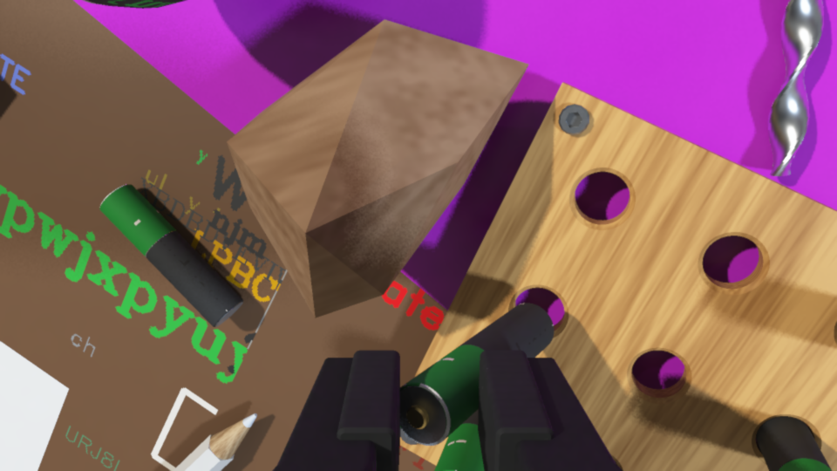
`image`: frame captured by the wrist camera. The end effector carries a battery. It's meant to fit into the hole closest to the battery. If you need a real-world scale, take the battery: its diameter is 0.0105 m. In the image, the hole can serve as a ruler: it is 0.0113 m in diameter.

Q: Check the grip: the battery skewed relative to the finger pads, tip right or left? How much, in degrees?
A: Right, 32°
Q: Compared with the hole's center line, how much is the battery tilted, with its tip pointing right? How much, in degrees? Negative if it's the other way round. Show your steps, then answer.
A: Tip at [531, 326]
30 mm back along its center line: [462, 380]
If it were straight, that would be at [512, 393]
The difference has a component of 51.6 px left
At about 5.94 px/mm, that's 51.6 / 5.94 = 8.7 mm
Its back end leans asin(8.7 / 30) = 17° that way, so its tip points right
Answer: 17
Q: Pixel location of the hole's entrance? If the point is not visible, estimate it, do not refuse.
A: [538, 313]
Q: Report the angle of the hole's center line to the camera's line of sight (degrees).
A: 22°
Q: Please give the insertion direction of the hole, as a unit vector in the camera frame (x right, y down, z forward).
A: [0.26, -0.25, 0.93]
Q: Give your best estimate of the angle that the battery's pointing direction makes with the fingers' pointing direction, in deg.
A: 32°
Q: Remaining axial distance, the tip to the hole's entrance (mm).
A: 8.4 mm
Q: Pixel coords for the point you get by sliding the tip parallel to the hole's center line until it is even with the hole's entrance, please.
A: [534, 312]
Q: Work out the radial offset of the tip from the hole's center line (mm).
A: 0.7 mm
